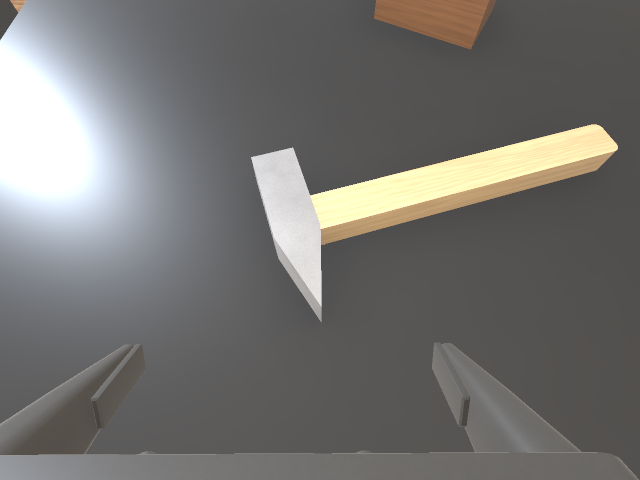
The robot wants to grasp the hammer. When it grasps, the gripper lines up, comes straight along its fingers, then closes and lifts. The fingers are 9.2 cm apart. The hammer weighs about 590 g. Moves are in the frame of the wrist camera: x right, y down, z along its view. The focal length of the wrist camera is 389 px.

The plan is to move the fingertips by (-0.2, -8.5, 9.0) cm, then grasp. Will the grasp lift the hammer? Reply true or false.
false
